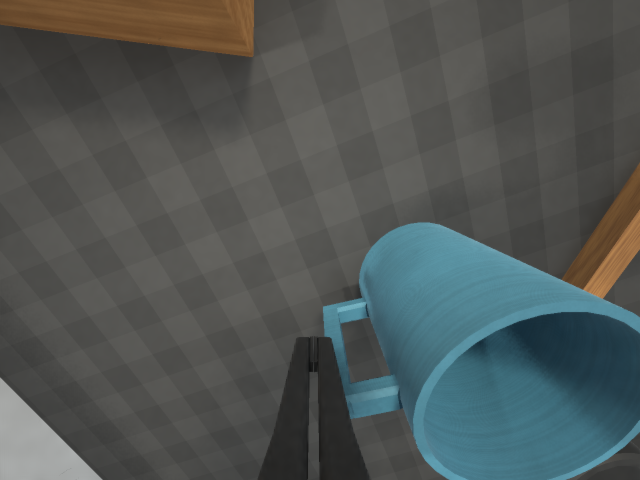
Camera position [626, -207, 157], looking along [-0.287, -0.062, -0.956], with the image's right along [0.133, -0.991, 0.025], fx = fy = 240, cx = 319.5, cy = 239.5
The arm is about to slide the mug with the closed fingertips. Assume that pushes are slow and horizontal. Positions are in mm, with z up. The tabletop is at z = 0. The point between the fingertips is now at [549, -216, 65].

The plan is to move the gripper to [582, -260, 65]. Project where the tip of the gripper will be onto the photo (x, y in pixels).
[423, 288]

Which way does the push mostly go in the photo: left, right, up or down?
right

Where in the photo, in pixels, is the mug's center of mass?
[435, 314]

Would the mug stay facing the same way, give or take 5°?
No.
